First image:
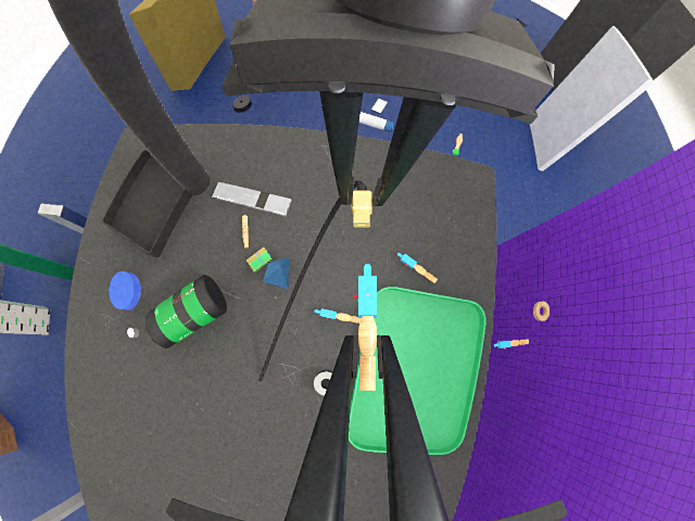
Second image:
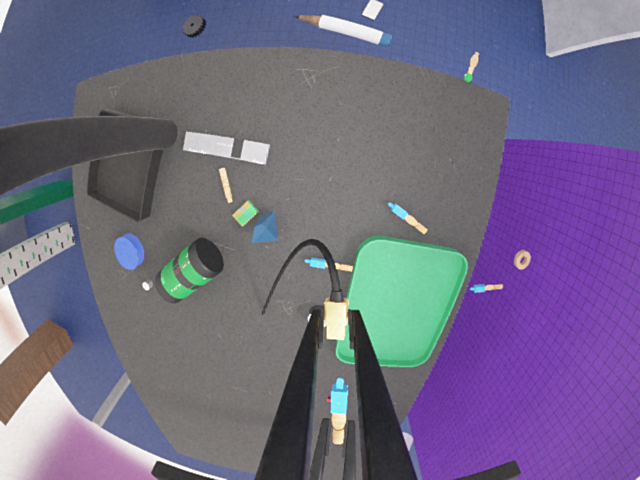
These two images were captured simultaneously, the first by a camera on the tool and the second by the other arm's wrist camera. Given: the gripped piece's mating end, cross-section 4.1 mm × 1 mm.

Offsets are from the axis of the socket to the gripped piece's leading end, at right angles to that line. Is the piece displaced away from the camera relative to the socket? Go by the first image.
No
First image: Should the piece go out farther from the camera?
Yes
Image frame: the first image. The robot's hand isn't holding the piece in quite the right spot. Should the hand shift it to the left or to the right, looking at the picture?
It should shift it to the left.
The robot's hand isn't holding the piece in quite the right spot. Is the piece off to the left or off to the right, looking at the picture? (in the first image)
It's off to the right.
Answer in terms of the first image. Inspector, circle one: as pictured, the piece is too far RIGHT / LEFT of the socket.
Right
